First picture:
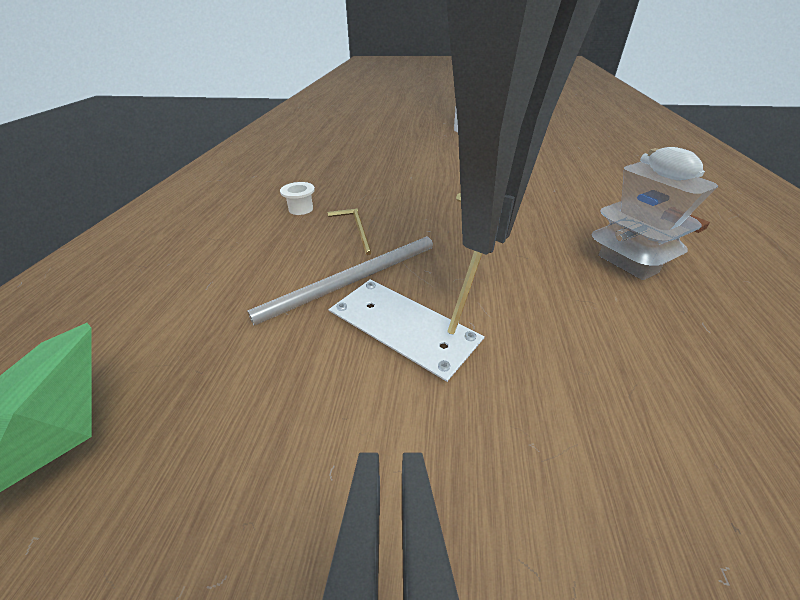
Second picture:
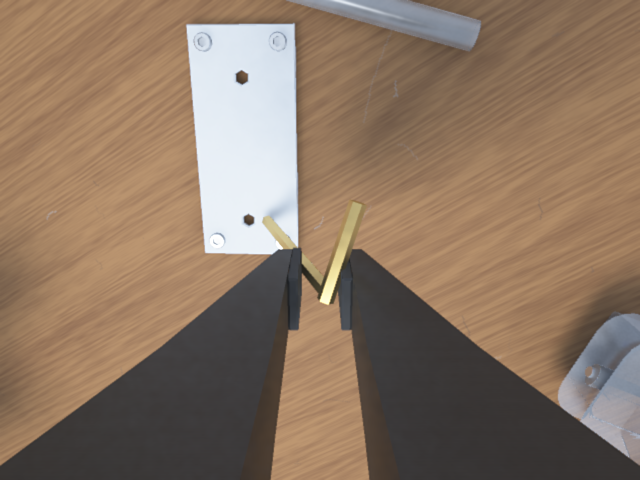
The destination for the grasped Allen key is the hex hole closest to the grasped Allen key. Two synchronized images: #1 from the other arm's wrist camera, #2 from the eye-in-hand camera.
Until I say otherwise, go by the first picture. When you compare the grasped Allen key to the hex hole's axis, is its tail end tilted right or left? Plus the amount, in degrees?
11° right
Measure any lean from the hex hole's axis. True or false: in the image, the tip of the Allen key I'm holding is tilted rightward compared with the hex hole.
False
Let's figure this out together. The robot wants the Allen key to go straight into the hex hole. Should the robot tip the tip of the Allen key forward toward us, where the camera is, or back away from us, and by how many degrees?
Back away from us, 20 degrees.
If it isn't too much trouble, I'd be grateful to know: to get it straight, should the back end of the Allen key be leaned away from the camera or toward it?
Toward
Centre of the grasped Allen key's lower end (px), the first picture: (450, 332)
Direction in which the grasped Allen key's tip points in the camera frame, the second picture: [-0.33, -0.30, 0.90]
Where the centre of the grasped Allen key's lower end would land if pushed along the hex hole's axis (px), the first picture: (450, 335)
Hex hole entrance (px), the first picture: (443, 344)
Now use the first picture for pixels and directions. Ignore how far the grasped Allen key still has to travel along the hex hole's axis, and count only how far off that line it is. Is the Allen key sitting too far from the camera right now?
Yes
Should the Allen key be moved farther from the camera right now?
No
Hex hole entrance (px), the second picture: (248, 220)
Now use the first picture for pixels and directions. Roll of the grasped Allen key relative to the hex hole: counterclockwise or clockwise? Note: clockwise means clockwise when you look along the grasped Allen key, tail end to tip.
Clockwise
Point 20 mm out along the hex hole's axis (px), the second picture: (235, 236)
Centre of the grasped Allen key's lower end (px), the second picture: (267, 220)
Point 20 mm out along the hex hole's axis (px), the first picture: (446, 316)
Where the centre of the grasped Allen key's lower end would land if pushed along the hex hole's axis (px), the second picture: (268, 218)
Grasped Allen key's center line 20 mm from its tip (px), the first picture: (462, 298)
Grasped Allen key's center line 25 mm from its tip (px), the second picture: (284, 241)
